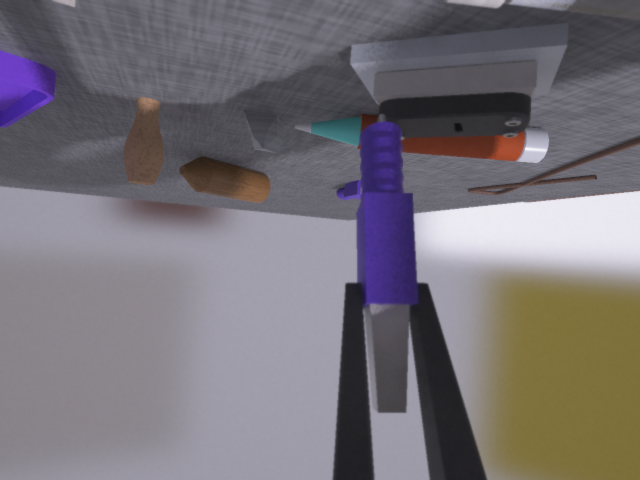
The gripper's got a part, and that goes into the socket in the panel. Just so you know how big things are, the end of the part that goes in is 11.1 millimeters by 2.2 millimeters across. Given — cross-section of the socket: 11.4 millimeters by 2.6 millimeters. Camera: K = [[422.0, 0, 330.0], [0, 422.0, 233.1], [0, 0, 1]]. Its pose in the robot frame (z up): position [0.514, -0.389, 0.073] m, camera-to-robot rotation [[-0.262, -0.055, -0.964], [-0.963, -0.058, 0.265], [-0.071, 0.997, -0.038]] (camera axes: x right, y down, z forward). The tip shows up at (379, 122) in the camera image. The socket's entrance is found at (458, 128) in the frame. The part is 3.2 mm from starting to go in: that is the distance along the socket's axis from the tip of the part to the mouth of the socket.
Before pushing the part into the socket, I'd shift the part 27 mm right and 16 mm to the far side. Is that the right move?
Not yet. Swing the part's tail end 6° left and 12° to the far side, pivoting on its tip. Roll it 22° counterclockwise, as seen from its tail end. Then make that move, and push it straight in.

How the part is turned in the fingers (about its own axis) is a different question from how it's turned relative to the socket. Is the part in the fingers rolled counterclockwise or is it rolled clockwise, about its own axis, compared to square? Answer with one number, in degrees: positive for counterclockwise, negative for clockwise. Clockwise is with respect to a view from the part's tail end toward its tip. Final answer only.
-3

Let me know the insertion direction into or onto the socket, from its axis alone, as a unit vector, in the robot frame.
[0.00, 0.00, -1.00]

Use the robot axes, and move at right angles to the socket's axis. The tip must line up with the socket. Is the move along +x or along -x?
-x

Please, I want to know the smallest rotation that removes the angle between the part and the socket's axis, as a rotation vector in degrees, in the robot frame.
[-7, -11, 0]

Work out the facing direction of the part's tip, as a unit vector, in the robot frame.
[-0.19, 0.12, -0.97]

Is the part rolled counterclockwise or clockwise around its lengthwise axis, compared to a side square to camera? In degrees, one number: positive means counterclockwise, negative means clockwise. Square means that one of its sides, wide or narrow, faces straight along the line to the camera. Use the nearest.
-10
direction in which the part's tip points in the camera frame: [0.00, -0.97, 0.25]
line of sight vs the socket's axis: 73°
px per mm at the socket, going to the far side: 0.9
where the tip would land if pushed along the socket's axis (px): (380, 113)
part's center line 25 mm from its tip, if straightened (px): (375, 194)
